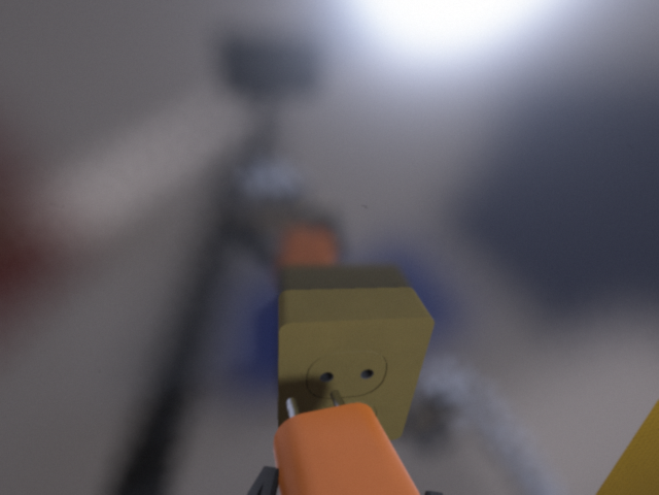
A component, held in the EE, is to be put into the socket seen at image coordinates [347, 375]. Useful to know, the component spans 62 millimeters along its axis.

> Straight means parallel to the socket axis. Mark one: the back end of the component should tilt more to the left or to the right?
left
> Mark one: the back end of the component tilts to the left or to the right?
right
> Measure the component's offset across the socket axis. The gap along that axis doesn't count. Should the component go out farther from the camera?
Yes
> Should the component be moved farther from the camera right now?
Yes
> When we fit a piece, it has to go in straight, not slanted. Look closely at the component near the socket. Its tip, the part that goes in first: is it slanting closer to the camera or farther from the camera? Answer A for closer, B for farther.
B
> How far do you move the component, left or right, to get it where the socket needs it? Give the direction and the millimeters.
16.4 mm right
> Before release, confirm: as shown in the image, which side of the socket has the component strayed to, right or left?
Left
